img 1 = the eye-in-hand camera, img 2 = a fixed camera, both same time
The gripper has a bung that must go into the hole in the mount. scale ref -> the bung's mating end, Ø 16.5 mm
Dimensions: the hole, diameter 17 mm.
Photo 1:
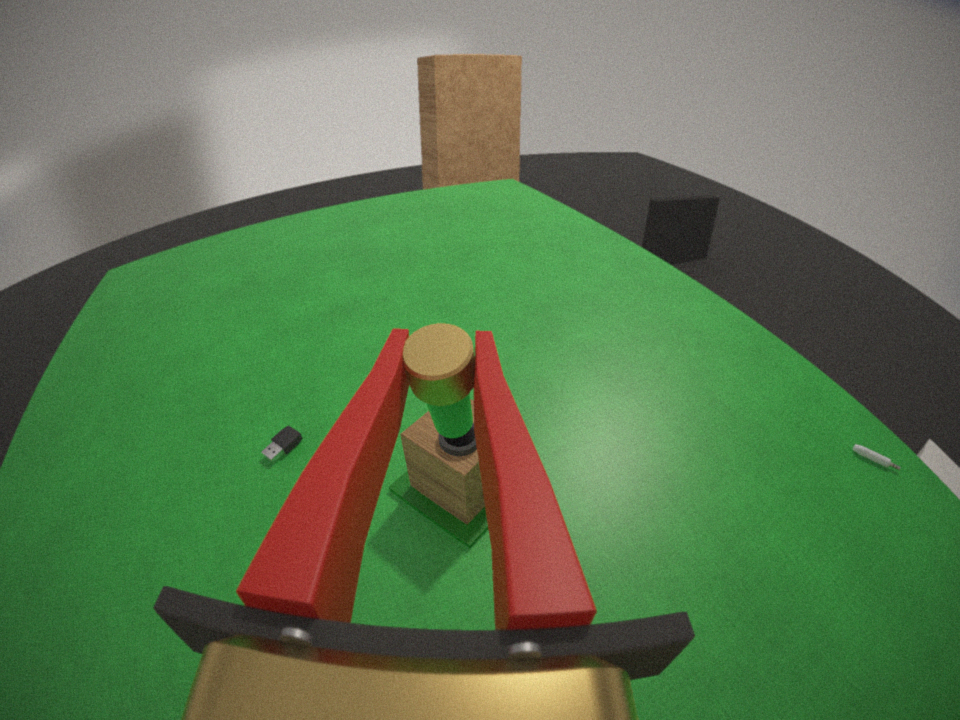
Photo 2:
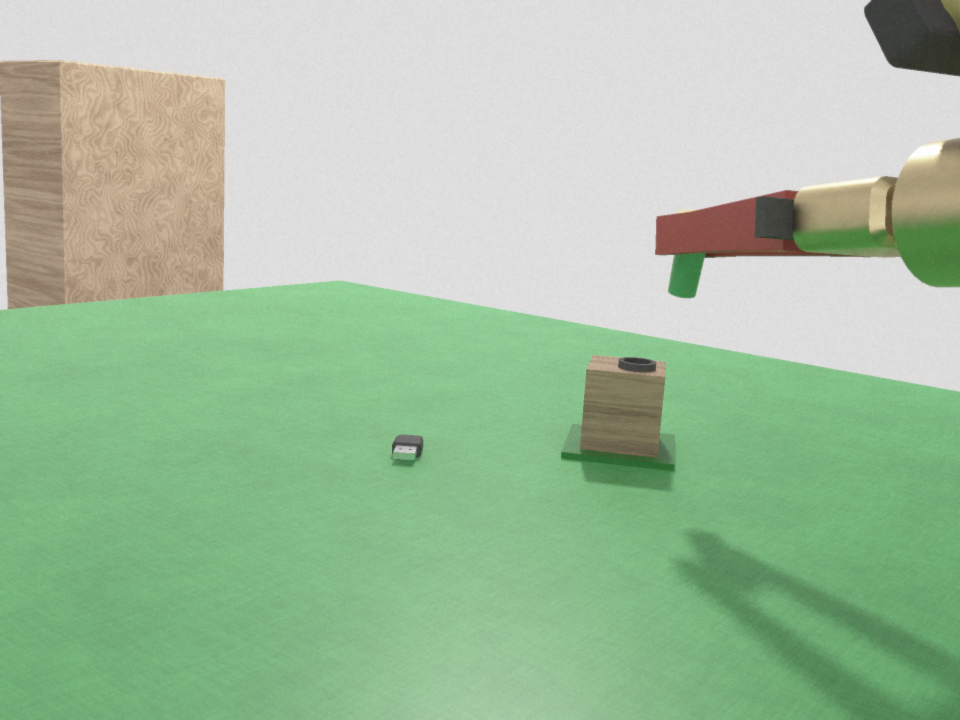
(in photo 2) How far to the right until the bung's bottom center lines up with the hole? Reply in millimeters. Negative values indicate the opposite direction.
-21.1
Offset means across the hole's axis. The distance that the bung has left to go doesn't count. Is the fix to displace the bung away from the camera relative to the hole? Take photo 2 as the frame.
Yes
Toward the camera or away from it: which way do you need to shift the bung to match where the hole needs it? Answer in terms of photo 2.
Away
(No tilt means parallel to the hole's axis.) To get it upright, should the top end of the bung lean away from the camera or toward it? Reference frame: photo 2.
away
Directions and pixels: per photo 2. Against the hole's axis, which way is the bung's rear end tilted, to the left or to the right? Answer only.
Right
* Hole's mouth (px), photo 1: (459, 434)
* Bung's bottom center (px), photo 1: (453, 420)
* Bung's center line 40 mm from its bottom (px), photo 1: (438, 357)
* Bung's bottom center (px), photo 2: (681, 292)
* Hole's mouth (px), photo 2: (637, 360)
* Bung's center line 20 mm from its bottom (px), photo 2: (688, 259)
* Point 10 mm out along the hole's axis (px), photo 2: (639, 344)
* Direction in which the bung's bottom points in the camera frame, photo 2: [-0.10, 0.90, 0.43]
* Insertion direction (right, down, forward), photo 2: [-0.06, 0.98, 0.20]
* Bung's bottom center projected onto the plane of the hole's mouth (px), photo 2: (673, 373)
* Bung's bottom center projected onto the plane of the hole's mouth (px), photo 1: (458, 487)
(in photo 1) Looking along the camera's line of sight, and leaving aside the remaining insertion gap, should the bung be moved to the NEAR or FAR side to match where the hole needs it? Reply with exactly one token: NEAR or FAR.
FAR
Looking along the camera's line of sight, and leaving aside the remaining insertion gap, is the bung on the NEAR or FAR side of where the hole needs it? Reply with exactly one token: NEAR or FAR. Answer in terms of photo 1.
NEAR
